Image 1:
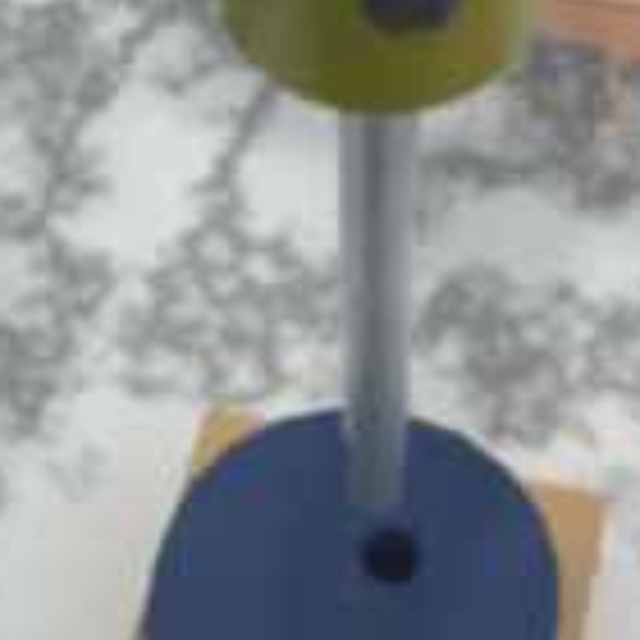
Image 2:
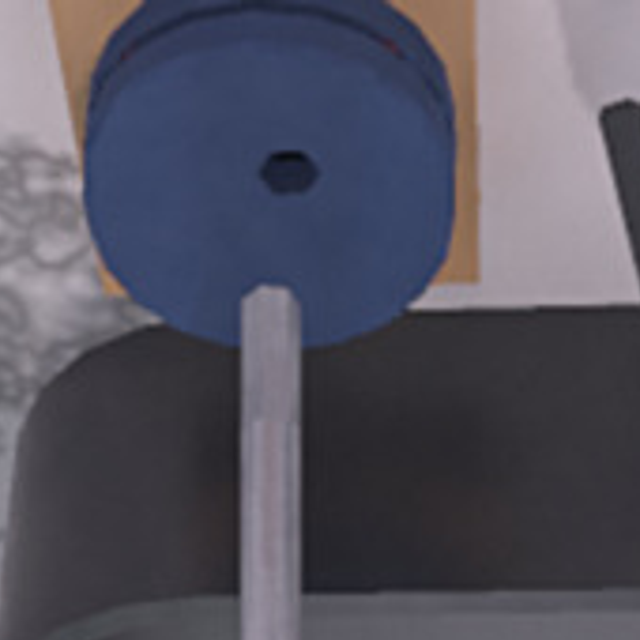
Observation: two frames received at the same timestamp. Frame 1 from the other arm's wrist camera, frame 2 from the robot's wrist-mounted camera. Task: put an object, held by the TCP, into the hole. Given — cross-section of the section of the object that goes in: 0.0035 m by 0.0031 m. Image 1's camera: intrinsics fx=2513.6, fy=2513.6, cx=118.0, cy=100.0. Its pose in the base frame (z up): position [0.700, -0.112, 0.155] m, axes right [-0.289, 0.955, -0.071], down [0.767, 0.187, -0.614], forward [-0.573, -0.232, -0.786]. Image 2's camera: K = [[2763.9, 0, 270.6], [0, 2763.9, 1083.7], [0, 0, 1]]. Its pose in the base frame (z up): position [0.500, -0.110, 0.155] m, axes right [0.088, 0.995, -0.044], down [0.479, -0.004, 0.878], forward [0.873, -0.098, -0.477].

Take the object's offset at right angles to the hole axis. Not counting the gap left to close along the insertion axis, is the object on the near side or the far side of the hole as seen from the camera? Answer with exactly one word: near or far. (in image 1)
near

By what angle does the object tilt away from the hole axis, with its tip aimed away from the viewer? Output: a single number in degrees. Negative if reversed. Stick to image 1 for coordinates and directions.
+8.7

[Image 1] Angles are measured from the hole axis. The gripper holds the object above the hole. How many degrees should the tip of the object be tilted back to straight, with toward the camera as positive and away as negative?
+8.7°

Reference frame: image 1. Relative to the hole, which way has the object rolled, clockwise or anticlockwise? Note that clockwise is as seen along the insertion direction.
clockwise

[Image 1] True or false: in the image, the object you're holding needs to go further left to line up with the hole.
False

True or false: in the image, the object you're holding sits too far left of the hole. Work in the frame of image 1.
True
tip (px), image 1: (374,489)
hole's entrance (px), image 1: (390,555)
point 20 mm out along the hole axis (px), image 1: (396,383)
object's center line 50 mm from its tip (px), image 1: (379,55)
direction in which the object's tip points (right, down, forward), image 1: [0.08, 0.49, 0.87]
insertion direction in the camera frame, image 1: [0.07, 0.61, 0.79]
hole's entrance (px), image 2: (289,173)
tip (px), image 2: (271,299)
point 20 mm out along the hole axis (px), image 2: (275,406)
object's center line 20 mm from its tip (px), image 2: (271,573)
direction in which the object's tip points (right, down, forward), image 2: [0.00, -0.94, 0.34]
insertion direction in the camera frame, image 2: [0.04, -0.88, 0.48]
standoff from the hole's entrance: 9.9 mm
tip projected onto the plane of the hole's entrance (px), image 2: (277,187)
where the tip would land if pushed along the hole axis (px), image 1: (372,569)

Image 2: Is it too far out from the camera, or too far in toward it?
Too far out from the camera, 1.3 mm.

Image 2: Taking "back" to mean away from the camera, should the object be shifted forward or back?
forward
